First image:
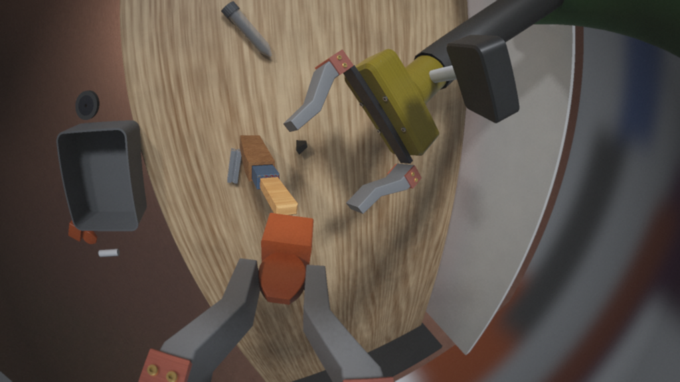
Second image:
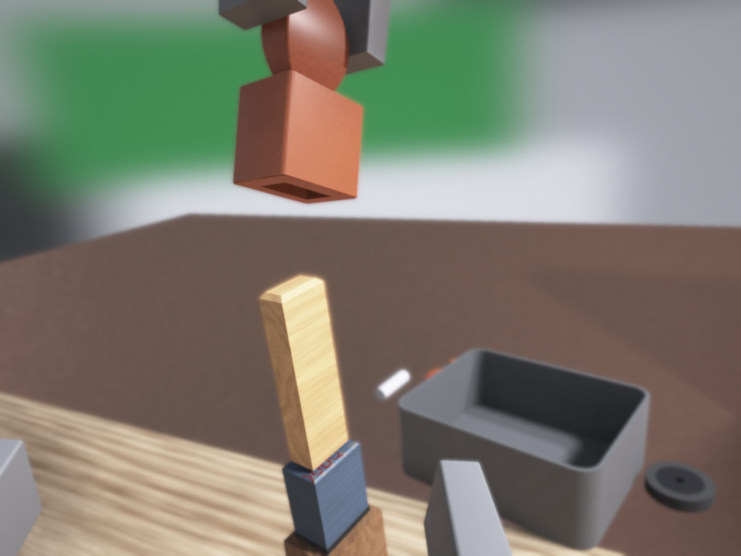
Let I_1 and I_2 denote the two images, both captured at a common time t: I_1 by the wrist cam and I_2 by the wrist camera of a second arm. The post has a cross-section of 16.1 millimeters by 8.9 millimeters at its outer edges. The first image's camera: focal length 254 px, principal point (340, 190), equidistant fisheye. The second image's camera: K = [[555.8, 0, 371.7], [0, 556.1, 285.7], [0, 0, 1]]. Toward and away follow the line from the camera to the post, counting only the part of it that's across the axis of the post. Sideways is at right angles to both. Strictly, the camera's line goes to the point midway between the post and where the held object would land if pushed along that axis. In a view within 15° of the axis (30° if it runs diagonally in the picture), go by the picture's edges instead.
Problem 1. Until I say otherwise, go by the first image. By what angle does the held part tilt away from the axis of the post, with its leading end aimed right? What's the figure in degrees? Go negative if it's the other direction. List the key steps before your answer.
Leading end at (290, 228)
50 mm back along its center line: (279, 292)
If it were straight, that would be at (325, 281)
The difference has a component of 44.1 px left
At about 2.06 px/mm, that's 44.1 / 2.06 = 21.4 mm
Its rear end leans asin(21.4 / 50) = 25° that way, so its leading end points right
Answer: 25
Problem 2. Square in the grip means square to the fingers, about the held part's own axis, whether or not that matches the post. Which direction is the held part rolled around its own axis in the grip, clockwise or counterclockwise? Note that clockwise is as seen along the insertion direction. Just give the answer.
clockwise
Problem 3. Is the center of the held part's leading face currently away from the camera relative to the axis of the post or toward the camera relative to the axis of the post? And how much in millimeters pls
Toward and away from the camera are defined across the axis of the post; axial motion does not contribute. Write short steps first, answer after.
The first image: leading end at (290, 228), post at (287, 211)
The second image: leading end at (296, 191), post at (290, 284)
Let g be the gap along the axis, d the offset away from the first image's camera, and s the offset to the right in the first image
s ≈ -4.4 mm
In the first image it looks 9.8 mm out along the axis: 0.56 g + 0.83 d + 0.02 s = 9.8
In the second image it looks 23.7 mm out along the axis: 0.94 g + 0.11 d - 0.32 s = 23.7
Solving: g = 24.2 mm, d = -4.4 mm
Answer: 4.4 mm toward
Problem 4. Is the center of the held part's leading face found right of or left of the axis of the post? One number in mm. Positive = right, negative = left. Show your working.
Leading end at (290, 228), post at (287, 211)
Gap along the axis ≈ 24.1 mm
Pushed straight on, it lands at (279, 210)
Its miss has a component of 6.2 px left
Scale that way ≈ 1.41 px/mm
Offset = 6.2 / 1.41 = 4.4 mm
Answer: -4.4
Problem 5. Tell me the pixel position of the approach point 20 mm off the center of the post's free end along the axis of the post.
(297, 225)
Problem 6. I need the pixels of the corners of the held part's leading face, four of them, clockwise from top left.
(269, 212), (314, 218), (310, 242), (269, 237)
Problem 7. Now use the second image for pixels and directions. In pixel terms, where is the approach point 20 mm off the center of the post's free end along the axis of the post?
(278, 212)
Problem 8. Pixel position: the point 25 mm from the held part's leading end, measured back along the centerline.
(303, 97)
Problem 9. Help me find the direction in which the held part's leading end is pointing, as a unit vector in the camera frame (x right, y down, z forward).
[-0.06, 1.00, -0.05]
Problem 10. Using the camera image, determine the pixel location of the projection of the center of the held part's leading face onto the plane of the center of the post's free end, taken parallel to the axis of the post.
(310, 278)
